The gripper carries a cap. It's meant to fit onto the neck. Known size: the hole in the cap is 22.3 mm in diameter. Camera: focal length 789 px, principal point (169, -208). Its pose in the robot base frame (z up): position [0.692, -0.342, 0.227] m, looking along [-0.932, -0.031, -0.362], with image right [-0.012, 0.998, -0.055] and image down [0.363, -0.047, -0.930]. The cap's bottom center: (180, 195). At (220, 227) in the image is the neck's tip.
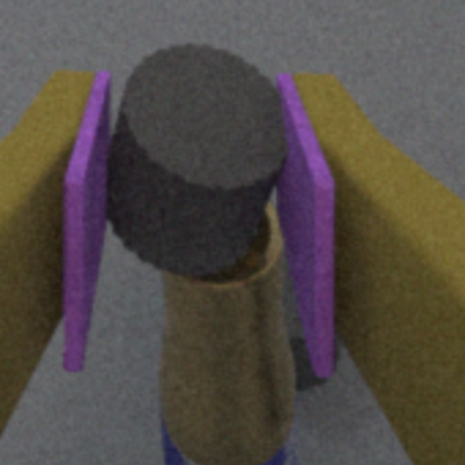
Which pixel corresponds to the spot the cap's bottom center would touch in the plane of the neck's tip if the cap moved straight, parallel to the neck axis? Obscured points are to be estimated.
(181, 223)
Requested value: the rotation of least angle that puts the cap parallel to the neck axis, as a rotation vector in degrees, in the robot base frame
[15, -6, 0]
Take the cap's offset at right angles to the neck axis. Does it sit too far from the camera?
Yes.
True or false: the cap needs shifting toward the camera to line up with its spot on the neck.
True
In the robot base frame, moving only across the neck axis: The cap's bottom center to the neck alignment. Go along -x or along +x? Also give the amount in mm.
+x, 1.0 mm
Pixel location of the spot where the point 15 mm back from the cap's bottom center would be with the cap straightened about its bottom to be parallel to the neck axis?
(175, 125)
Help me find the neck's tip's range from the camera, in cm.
15.2 cm
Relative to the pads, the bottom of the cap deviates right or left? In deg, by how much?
left, 12 degrees
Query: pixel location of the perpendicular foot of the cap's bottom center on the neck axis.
(218, 199)
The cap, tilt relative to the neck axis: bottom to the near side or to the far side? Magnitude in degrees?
far side, 6 degrees
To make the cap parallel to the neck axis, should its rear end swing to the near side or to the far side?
far side
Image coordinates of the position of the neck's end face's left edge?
(160, 230)
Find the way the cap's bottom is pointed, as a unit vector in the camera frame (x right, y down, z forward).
[-0.21, 0.87, 0.45]
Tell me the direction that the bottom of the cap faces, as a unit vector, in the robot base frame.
[-0.10, -0.26, -0.96]
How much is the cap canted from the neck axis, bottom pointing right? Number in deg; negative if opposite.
-15
